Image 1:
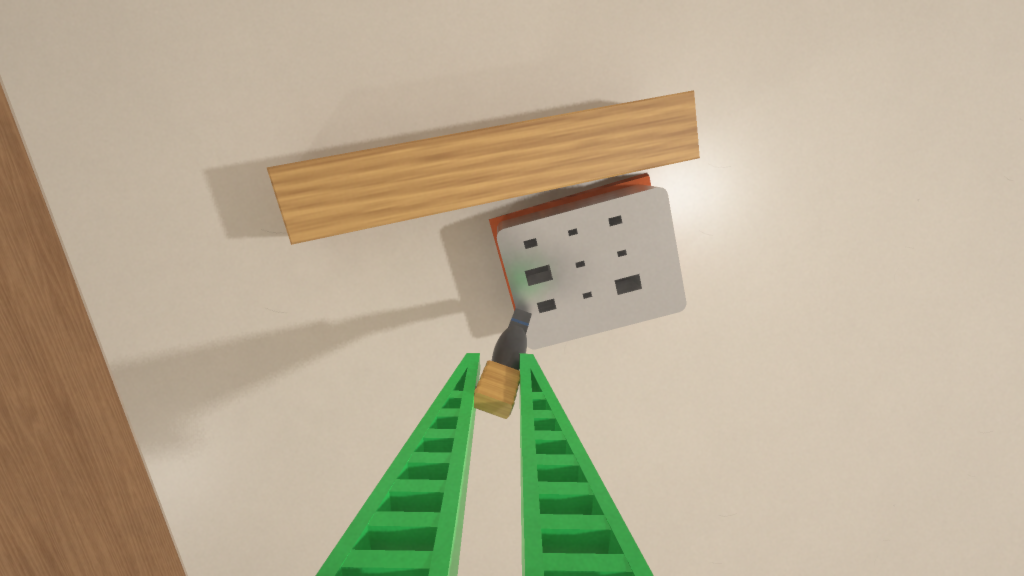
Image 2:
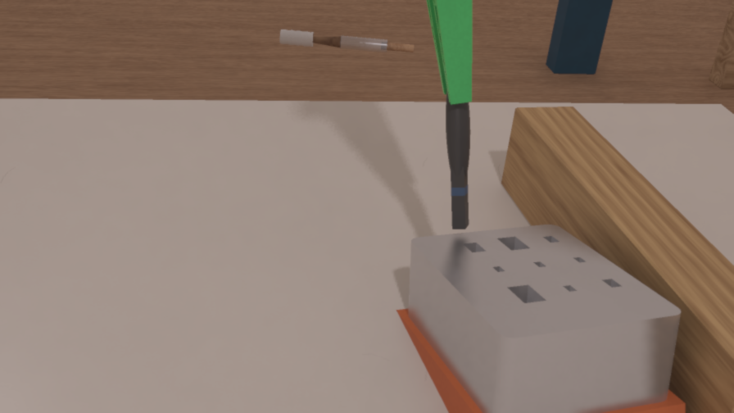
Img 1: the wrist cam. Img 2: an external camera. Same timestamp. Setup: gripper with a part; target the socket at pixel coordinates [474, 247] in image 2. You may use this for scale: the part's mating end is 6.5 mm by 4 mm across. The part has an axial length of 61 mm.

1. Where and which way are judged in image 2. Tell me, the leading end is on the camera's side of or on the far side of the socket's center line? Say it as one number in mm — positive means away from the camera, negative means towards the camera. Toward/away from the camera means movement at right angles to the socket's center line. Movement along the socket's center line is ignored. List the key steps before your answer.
Image 2: leading end at (460, 227), socket at (474, 247)
Image 1: leading end at (522, 315), socket at (546, 305)
Let g be the gap along the axis, d the offset away from image 2's camera, and s the offset to the right in image 2
s ≈ -4.3 mm
In image 2 it looks 5.6 mm out along the axis: 0.93 g + 0.37 d = 5.6
In image 1 it looks -9.7 mm across the axis (right is positive): -0.87 d + 0.49 s = -9.7
Solving: g = 2.5 mm, d = 8.7 mm
Final answer: 8.7
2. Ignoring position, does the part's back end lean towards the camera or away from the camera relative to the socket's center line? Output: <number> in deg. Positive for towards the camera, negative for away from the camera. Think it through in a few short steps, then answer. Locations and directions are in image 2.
Leading end at (460, 227)
30 mm back along its center line: (457, 125)
If it were straight, that would be at (466, 128)
The difference has a component of 4.1 px away from the camera
At about 0.84 px/mm, that's 4.1 / 0.84 = 4.9 mm
Its back end leans asin(4.9 / 30) = 9° that way, so its leading end points towards the camera
Final answer: -9
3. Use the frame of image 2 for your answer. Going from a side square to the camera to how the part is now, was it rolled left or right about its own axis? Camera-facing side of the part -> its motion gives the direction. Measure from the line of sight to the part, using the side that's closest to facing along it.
Left
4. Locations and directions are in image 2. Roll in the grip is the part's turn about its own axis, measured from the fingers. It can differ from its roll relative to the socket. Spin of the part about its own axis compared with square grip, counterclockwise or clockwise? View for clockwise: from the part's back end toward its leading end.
Clockwise
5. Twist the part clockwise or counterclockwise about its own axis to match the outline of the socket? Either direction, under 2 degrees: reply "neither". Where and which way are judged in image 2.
Counterclockwise
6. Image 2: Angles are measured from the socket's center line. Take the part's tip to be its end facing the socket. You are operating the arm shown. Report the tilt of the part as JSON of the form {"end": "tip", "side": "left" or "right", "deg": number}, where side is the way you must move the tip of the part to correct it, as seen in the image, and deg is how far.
{"end": "tip", "side": "left", "deg": 5}
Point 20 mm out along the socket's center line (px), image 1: (552, 323)
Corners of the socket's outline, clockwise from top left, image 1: (536, 302), (554, 298), (556, 308), (539, 313)
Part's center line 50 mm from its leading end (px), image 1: (499, 383)
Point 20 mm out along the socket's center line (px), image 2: (478, 180)
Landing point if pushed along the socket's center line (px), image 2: (460, 235)
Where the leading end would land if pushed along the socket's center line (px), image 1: (521, 312)
